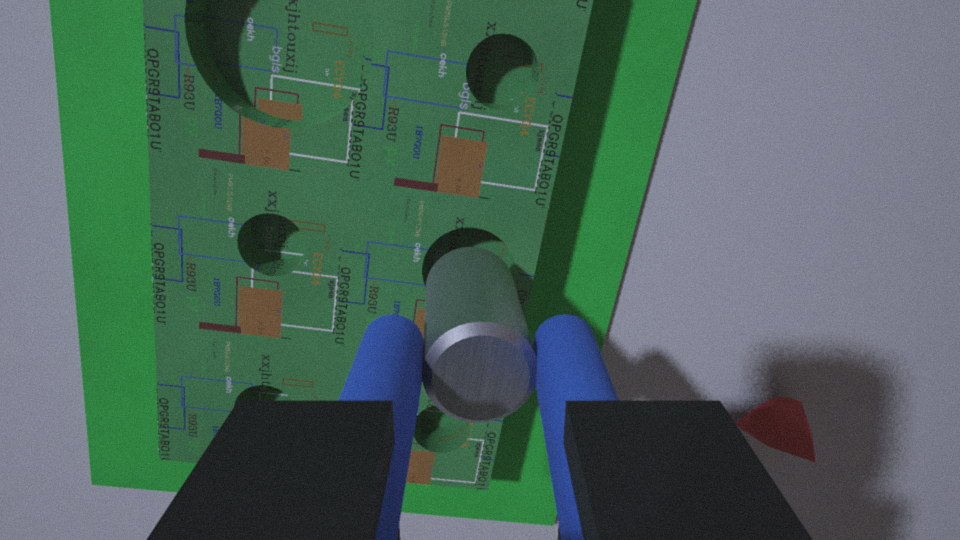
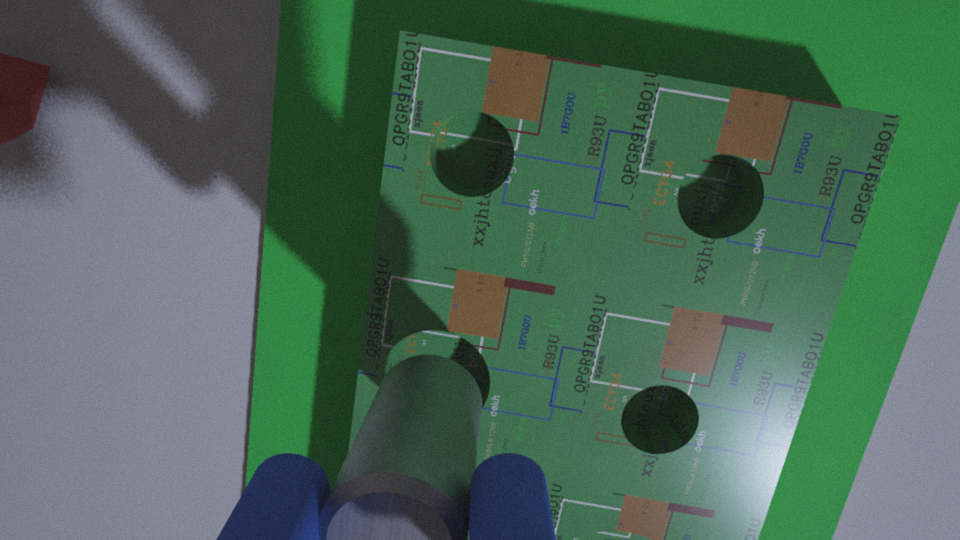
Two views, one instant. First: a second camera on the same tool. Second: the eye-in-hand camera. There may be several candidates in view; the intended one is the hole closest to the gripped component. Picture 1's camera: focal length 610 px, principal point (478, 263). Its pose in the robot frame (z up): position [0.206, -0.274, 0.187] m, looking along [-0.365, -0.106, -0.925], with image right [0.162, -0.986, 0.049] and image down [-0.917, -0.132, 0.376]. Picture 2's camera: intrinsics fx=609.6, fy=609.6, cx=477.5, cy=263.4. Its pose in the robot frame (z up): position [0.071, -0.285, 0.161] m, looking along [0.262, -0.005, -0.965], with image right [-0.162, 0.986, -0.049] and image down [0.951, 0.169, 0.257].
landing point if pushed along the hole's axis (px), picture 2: (435, 380)
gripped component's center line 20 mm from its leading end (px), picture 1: (473, 317)

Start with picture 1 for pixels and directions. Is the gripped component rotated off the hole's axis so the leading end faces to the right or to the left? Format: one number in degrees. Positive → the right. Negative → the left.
-1
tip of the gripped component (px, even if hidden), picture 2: (430, 398)

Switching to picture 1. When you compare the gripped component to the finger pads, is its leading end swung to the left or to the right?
left
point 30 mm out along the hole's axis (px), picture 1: (472, 319)
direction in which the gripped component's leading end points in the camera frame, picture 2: [0.06, -0.27, 0.96]

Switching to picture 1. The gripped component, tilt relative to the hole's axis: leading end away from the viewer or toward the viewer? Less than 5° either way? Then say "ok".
ok

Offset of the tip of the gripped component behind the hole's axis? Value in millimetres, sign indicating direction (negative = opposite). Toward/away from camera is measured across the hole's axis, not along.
0
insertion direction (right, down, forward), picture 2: [0.05, -0.26, 0.97]
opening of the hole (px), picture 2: (435, 381)
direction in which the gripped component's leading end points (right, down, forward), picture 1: [-0.06, -0.36, 0.93]
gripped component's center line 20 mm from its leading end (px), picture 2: (417, 447)
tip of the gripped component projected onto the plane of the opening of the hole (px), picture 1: (468, 272)
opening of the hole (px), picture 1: (468, 271)
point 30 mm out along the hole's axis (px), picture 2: (418, 448)
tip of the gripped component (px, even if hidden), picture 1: (469, 285)

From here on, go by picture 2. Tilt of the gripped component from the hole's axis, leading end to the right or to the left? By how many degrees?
0°
